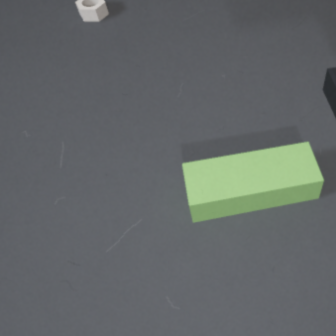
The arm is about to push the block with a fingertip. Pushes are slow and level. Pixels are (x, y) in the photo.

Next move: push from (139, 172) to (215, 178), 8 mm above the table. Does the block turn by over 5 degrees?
No
